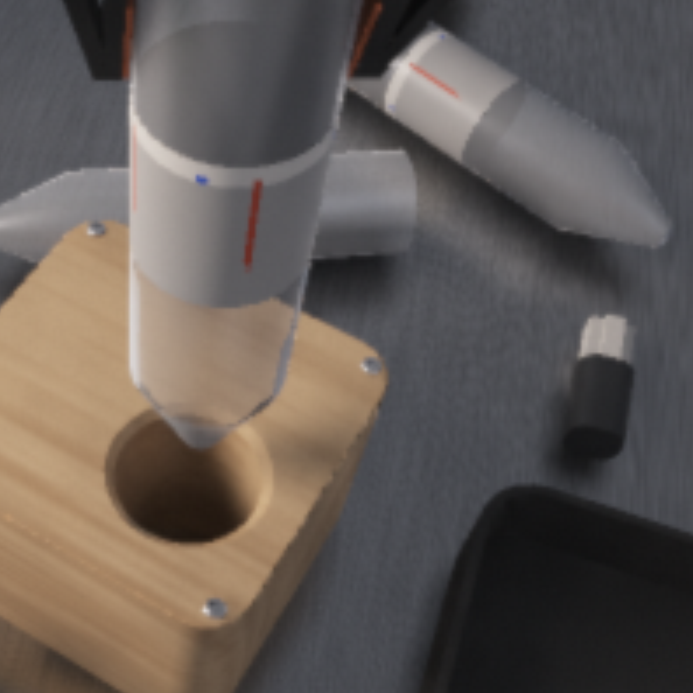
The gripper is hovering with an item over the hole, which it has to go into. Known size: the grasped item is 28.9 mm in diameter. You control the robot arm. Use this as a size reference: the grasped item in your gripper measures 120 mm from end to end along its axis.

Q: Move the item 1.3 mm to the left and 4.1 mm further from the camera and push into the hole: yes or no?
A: No. That move goes the wrong way. Shift the item 1.3 mm to the left and 4.1 mm nearer to the camera. Then guide it straight in.
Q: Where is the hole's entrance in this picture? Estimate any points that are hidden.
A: (188, 472)
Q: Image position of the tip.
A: (200, 433)
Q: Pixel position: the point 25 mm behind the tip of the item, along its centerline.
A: (208, 361)
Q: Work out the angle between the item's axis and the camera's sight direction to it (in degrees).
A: 32
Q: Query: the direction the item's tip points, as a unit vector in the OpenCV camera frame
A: [0.01, 0.54, 0.84]
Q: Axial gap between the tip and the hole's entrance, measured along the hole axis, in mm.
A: 8.8 mm
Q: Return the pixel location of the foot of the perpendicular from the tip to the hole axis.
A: (191, 450)
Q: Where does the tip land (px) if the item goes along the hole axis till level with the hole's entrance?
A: (197, 456)
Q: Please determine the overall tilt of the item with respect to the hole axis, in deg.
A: 1
